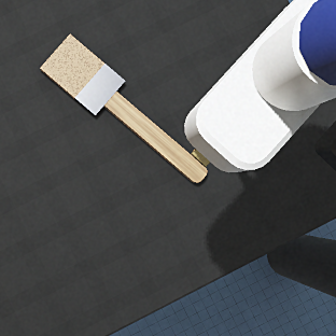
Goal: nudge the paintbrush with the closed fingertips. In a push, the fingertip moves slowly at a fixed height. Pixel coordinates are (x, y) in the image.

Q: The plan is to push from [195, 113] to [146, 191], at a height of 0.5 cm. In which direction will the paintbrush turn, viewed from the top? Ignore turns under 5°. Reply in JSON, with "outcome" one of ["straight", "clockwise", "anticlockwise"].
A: {"outcome": "clockwise"}

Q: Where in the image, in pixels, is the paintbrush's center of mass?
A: [113, 101]

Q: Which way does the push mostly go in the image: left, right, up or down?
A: down
